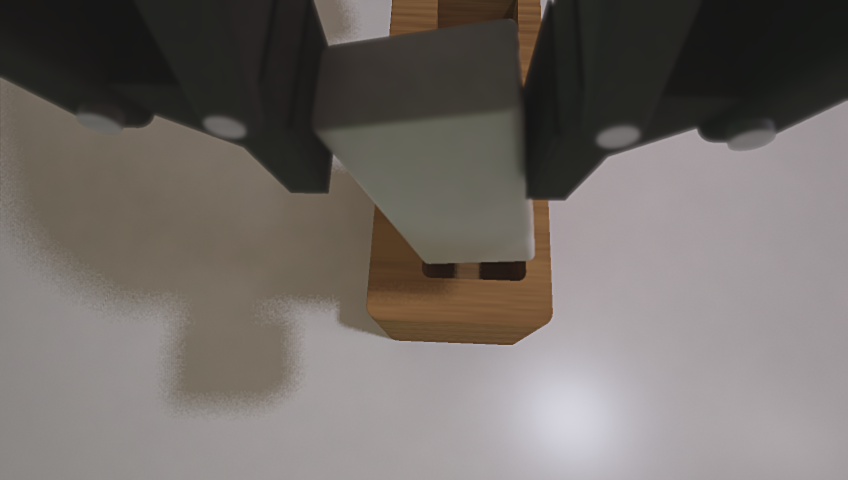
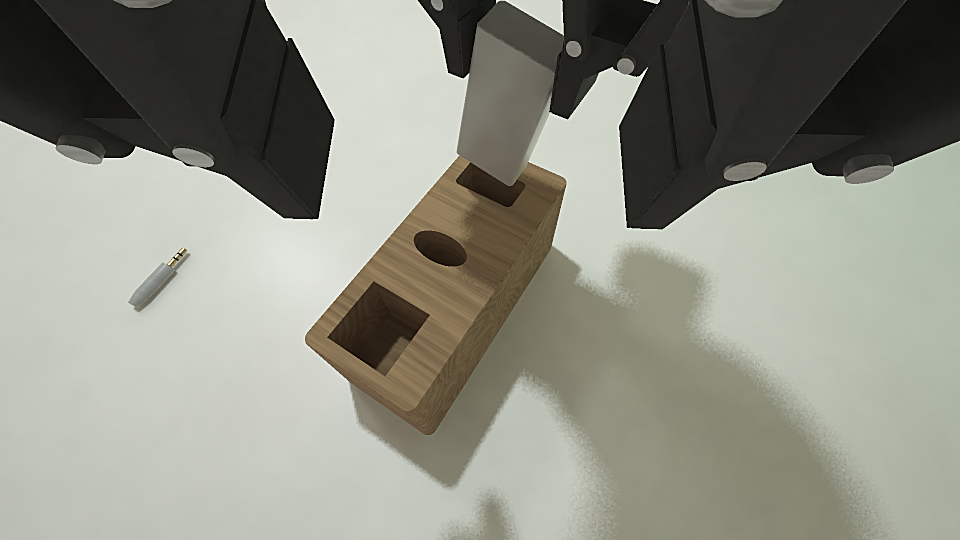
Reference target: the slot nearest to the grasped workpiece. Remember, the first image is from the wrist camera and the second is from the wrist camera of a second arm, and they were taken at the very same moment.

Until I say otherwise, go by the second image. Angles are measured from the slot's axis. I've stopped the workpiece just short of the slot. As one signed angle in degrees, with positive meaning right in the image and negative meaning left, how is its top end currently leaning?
10°
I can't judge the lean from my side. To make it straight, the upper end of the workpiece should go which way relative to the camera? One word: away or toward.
away
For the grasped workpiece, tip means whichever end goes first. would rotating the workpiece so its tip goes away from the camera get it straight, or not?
no
